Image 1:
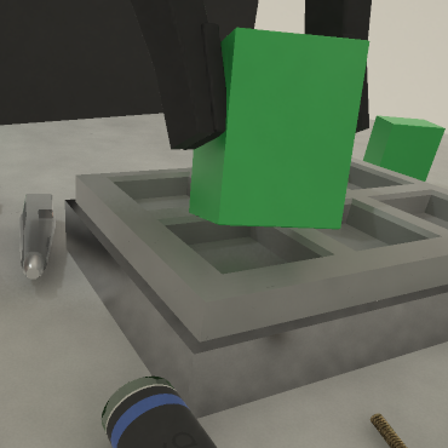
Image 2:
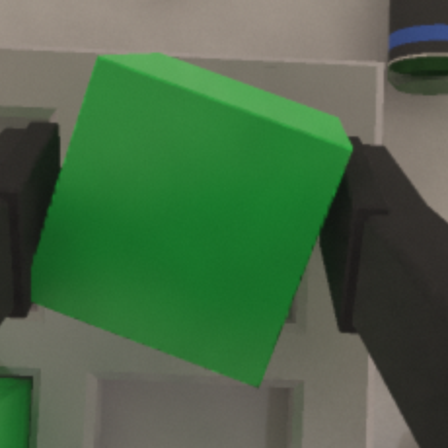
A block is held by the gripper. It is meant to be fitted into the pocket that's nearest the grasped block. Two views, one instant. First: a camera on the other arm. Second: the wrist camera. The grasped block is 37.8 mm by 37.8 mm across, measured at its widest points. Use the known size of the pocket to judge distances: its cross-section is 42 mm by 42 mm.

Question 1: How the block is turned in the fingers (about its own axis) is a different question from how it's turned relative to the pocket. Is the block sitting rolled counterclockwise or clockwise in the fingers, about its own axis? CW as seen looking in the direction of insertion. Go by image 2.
Clockwise
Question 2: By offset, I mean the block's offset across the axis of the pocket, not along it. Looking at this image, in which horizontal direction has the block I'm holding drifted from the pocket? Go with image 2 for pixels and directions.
To the right.
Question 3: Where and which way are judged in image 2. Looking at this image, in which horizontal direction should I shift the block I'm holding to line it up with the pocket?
To the left.
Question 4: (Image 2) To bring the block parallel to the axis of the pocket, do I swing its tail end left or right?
Right
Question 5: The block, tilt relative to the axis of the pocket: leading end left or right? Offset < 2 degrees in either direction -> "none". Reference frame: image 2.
Right
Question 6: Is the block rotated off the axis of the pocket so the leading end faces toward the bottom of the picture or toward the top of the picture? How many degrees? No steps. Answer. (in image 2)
Up, 14 degrees
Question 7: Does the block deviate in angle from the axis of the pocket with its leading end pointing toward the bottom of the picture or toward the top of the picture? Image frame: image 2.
Up
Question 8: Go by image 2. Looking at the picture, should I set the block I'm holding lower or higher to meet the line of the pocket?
lower
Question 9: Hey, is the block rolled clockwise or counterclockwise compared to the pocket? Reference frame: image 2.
Clockwise
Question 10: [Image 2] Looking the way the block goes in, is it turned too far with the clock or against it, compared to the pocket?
With it
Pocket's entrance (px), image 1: [241, 236]
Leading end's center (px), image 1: [256, 220]
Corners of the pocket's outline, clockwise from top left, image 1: [164, 220], [254, 210], [326, 253], [224, 270]
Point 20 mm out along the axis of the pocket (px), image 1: [251, 182]
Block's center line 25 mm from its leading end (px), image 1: [265, 141]
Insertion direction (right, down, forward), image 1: [-0.06, 0.86, 0.50]
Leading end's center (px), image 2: [217, 172]
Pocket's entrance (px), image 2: [203, 221]
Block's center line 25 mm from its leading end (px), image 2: [202, 194]
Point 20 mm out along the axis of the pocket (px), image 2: [202, 216]
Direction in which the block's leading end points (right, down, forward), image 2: [0.11, -0.17, 0.98]
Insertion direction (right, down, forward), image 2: [-0.01, 0.08, 1.00]
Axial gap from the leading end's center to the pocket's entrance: 10 mm
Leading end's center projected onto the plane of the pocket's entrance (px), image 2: [216, 177]
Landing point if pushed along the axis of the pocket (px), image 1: [251, 247]
